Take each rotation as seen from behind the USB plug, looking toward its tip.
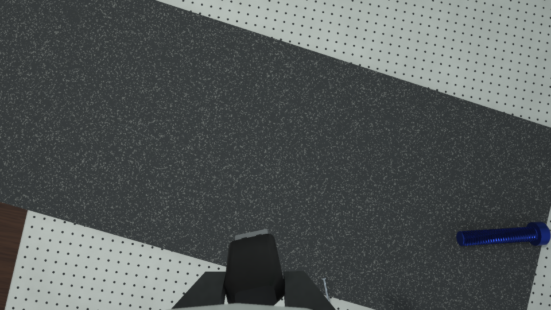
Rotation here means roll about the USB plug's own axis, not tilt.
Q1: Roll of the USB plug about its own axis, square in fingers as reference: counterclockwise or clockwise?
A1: Counterclockwise
